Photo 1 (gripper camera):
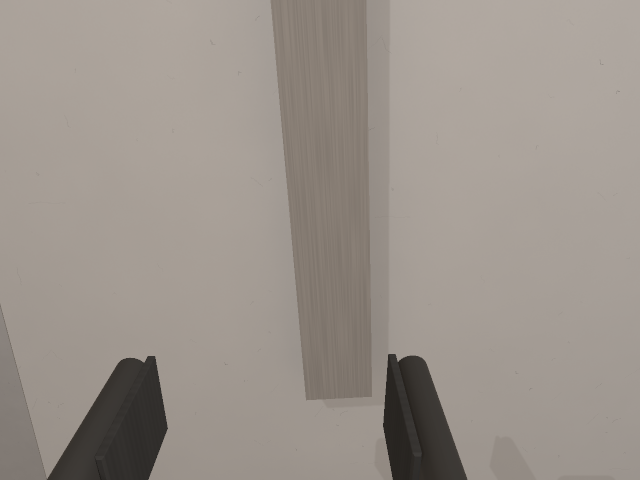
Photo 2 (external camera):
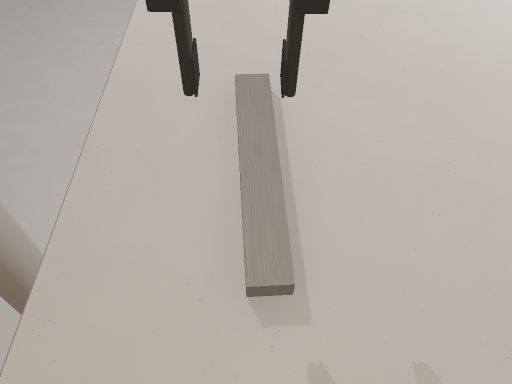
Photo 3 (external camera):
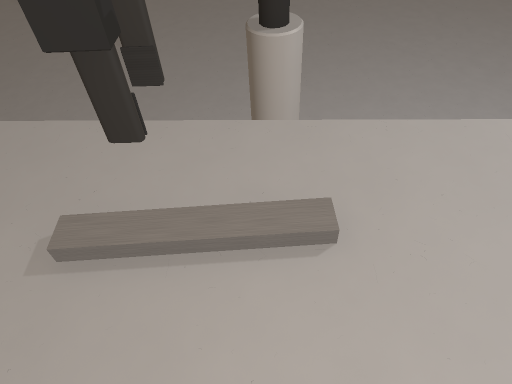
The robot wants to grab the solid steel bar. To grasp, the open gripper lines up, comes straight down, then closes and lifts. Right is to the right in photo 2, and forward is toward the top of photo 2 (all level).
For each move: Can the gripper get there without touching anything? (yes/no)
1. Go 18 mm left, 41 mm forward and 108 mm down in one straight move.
no
